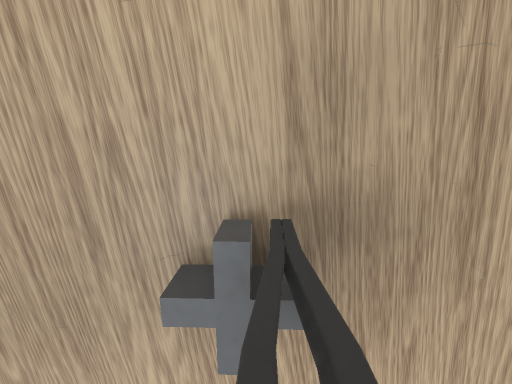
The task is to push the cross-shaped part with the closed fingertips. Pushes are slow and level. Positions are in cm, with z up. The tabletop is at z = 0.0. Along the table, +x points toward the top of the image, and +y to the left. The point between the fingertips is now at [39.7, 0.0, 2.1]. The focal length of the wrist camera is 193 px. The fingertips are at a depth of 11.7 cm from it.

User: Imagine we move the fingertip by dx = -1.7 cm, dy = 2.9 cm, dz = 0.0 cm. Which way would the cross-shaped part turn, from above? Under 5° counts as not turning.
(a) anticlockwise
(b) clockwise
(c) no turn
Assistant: a

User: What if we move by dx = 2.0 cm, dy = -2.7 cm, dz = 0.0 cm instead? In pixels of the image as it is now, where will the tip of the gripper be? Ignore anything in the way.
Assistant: [327, 199]

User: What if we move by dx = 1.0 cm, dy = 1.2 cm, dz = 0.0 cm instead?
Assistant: [261, 215]

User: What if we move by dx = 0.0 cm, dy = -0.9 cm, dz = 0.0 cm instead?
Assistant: [295, 230]

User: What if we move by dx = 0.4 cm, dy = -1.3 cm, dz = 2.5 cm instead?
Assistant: [314, 243]
